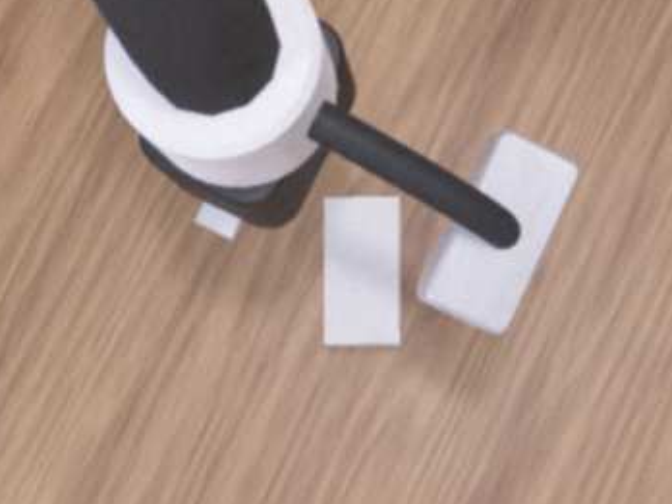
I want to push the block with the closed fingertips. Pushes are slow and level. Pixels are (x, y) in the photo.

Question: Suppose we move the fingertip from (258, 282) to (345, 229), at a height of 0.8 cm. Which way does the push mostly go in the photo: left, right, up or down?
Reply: right

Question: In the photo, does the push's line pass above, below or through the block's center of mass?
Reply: Above it

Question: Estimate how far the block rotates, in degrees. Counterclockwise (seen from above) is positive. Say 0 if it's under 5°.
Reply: -19
